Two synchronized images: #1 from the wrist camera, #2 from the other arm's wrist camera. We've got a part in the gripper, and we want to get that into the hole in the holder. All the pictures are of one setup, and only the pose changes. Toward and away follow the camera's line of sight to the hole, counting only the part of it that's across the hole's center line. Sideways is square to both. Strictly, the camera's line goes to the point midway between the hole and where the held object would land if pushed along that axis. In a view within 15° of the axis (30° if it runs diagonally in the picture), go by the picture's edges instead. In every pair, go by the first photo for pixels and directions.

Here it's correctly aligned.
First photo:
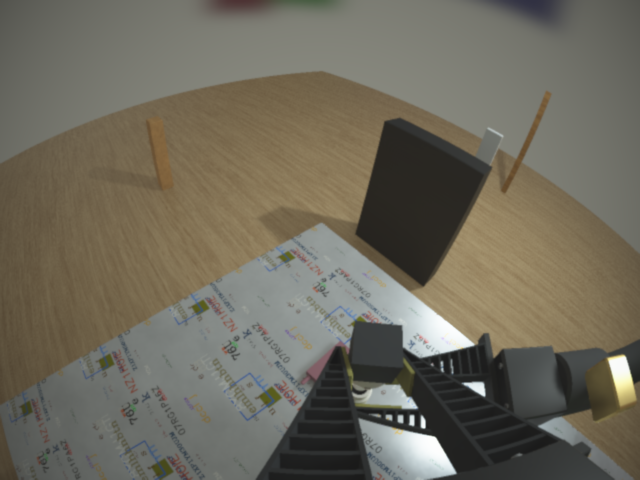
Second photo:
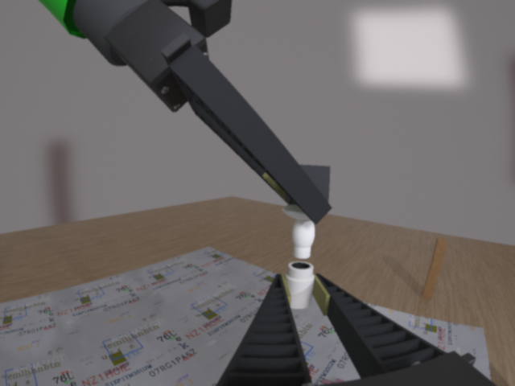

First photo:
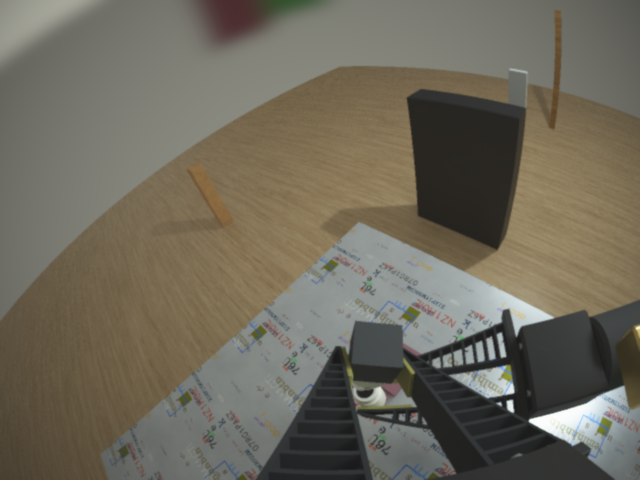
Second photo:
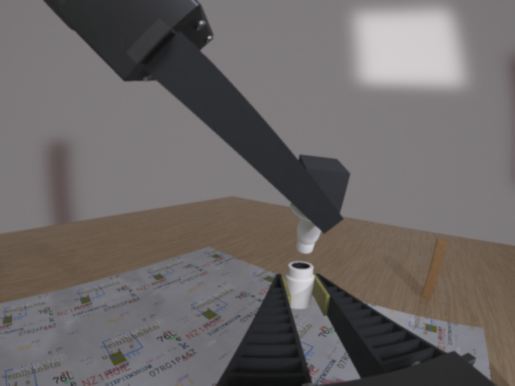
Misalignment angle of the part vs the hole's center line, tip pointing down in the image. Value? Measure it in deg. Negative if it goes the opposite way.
0
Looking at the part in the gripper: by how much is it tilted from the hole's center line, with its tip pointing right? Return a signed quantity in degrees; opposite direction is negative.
-22
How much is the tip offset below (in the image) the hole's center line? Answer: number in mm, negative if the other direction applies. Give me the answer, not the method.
-1.6
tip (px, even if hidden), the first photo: [360, 383]
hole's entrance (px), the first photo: [364, 389]

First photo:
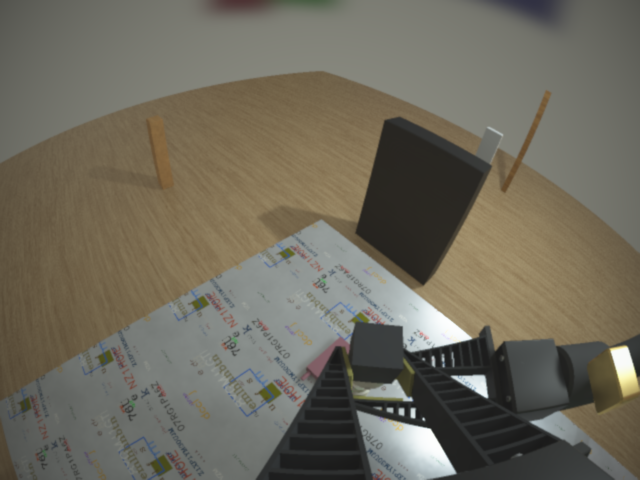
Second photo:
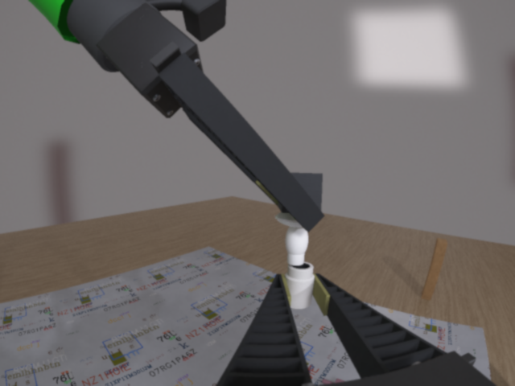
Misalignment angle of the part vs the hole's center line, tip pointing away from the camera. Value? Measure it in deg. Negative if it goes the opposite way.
1
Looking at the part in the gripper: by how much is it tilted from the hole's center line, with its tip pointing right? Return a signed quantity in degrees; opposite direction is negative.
-1
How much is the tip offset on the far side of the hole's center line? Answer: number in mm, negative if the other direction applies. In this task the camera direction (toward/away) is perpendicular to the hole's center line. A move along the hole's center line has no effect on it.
-3.7
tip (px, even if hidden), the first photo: [360, 382]
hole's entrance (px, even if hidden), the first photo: [359, 378]
